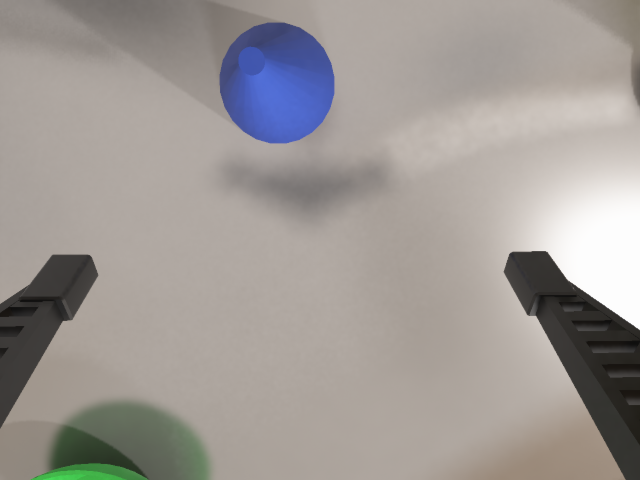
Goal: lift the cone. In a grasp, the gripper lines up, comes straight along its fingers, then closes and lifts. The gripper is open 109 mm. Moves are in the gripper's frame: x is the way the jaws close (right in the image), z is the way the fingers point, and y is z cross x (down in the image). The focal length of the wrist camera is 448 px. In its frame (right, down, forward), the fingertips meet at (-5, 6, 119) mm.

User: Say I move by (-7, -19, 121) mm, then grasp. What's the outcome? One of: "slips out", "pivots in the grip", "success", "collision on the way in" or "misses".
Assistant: success

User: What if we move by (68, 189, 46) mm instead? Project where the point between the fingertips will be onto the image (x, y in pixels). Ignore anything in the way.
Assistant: (421, 462)

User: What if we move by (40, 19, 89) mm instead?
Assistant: (393, 172)
